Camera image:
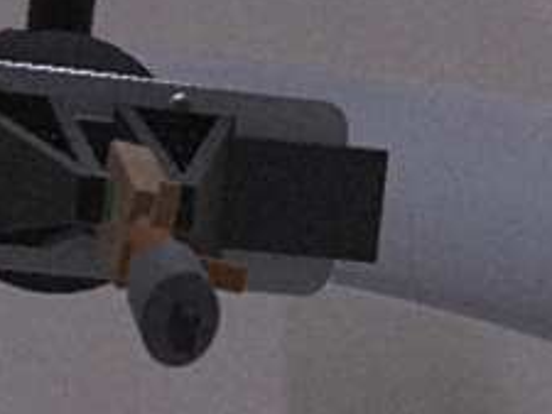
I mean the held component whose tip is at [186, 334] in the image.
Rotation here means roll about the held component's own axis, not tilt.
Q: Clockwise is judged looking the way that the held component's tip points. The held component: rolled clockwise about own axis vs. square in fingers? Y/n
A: no
